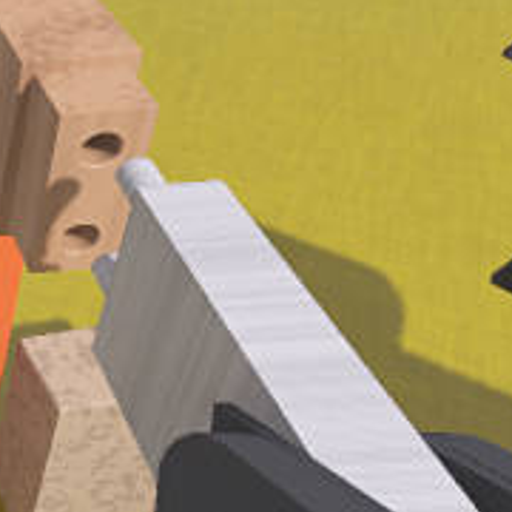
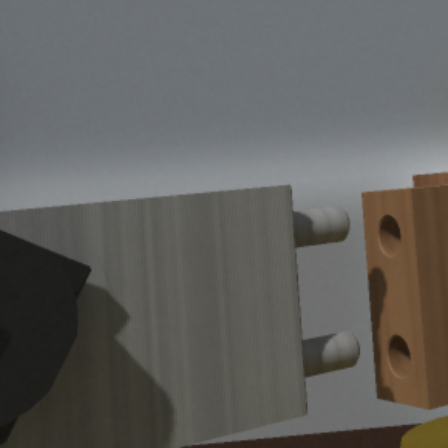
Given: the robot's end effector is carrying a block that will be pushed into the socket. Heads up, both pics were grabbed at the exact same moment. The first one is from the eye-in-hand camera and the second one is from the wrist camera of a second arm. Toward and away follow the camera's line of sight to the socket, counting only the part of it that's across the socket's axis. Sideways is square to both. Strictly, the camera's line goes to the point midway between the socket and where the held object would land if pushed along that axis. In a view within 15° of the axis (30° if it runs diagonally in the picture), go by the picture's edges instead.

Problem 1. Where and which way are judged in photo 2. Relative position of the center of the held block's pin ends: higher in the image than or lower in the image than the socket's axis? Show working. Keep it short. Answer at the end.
Tip at (347, 285), socket at (393, 295)
Gap along the axis ≈ 8.2 mm
Pushed straight in, it lands at (394, 278)
Its miss has a component of 17.5 px toward the top of the picture
Scale that way ≈ 6.75 px/mm
Offset = 17.5 / 6.75 = 2.6 mm
So: Higher

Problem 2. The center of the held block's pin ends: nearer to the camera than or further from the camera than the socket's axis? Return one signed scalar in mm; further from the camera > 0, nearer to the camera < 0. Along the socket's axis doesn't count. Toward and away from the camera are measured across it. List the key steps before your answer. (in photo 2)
Photo 2: tip at (347, 285), socket at (393, 295)
Photo 1: tip at (119, 217), socket at (89, 196)
Let g be the gap along the axis, d the offset away from photo 2's camera, and s the offset downward in photo 2
s ≈ -2.6 mm
In photo 2 it looks 6.4 mm out along the axis: 0.84 g + 0.55 d + 0.01 s = 6.4
In photo 1 it looks 1.9 mm across the axis (right is positive): -0.92 d - 0.4 s = 1.9
Solving: g = 8.3 mm, d = -0.9 mm
So: -0.9
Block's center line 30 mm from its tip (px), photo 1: (219, 384)
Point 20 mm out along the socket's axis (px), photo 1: (145, 289)
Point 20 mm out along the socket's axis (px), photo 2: (274, 316)
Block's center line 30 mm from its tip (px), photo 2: (146, 319)
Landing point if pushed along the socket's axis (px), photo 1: (97, 182)
